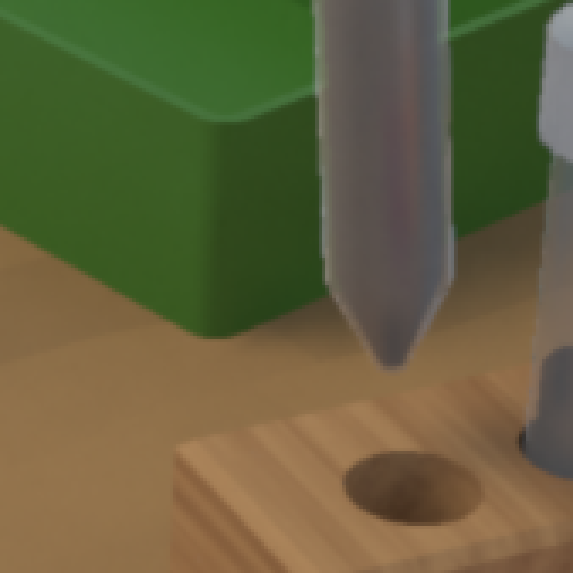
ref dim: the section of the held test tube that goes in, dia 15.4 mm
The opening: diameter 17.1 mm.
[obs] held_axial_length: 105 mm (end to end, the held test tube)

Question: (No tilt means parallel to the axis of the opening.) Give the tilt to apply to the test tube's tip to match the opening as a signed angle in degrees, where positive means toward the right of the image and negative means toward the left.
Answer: -4.8°

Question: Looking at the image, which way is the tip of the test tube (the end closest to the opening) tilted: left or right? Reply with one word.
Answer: right

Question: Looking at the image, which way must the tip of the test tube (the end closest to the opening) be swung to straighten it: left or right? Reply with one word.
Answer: left

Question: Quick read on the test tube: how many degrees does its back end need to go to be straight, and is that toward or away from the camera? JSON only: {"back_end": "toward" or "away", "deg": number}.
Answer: {"back_end": "away", "deg": 5.8}

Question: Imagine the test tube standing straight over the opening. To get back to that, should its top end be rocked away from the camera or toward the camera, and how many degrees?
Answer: Away from the camera, 5.8 degrees.

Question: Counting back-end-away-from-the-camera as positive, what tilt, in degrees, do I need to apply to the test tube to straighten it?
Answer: 5.8 degrees

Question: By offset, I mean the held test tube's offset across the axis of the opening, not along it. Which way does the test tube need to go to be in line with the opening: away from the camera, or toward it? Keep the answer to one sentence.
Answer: It needs to go toward the camera.

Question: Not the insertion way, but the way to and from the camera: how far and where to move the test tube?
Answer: 12 mm closer to the camera

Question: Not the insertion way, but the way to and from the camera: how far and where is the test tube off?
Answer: 12 mm too far from the camera

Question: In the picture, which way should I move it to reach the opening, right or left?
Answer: right

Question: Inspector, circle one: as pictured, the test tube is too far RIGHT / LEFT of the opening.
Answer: Left

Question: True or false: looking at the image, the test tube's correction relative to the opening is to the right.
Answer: True
